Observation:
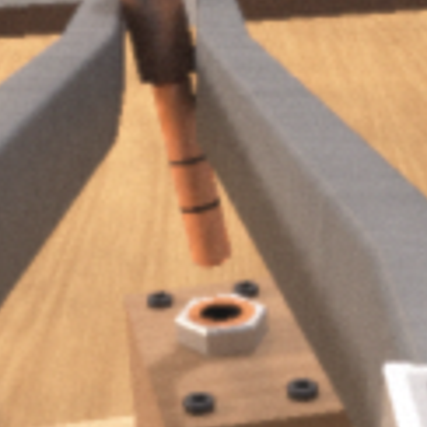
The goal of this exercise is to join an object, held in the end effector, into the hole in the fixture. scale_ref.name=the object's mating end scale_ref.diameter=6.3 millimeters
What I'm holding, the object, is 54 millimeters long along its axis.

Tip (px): (213, 262)
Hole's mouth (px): (221, 312)
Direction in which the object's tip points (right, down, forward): [0.23, 0.97, 0.10]
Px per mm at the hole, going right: 6.5
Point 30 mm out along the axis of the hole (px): (207, 124)
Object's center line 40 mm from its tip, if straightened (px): (195, 8)
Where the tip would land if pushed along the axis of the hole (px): (217, 307)
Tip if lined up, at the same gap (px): (218, 266)

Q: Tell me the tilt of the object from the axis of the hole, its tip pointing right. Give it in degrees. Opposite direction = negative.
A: +9

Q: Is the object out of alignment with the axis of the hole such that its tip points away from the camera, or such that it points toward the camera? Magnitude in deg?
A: Toward, 4°

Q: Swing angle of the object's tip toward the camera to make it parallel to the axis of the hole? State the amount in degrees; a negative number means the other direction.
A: -4

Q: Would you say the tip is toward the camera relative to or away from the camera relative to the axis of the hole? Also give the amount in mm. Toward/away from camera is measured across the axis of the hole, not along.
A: Away, 1.9 mm
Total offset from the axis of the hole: 2.0 mm
